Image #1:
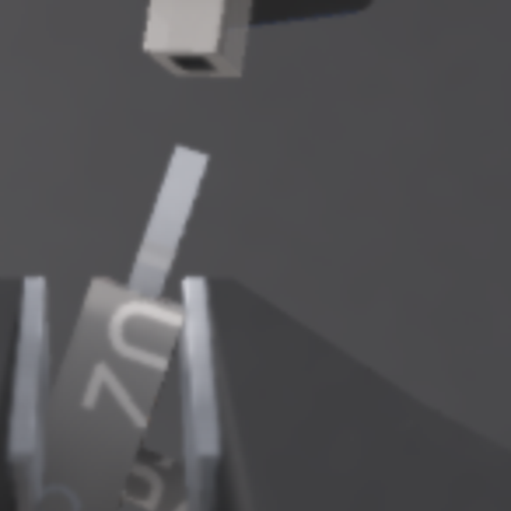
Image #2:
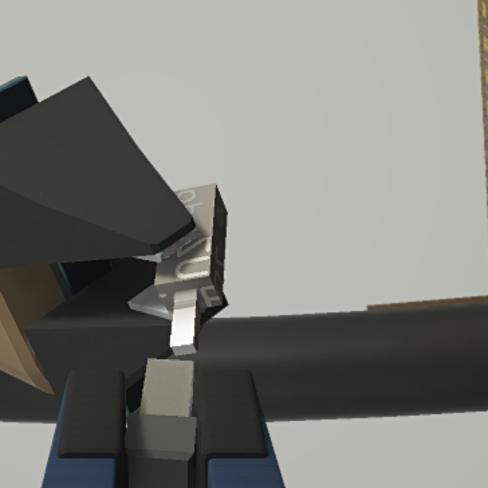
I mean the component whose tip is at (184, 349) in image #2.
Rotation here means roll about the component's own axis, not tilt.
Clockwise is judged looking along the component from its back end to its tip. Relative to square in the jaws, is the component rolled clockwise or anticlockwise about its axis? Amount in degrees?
Anticlockwise, 6°
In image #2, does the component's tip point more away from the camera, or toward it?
Toward
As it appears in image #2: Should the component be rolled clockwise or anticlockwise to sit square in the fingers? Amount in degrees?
Anticlockwise, 6°
